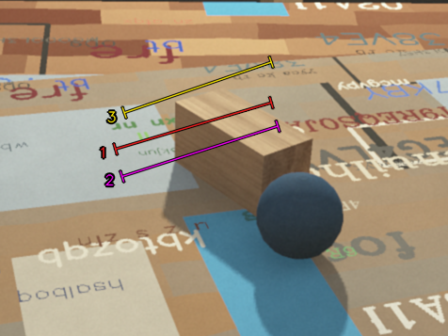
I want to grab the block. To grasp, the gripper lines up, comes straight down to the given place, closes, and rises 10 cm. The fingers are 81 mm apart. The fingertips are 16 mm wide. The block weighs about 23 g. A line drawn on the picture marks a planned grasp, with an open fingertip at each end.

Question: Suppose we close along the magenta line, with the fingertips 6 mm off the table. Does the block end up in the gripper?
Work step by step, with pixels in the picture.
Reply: Open fingertips: [122, 176] and [277, 126]
Way in: clear.
The fingers overlap it by 21 mm from their tips.
Width at the pads: 25 mm
Once gripped, the pads press on it head-on.
Weight: about 23 g
Center of mass: [240, 150], 19 mm horizontally from the middle of where it's gripped
The pads can hold that.
Answer: Yes
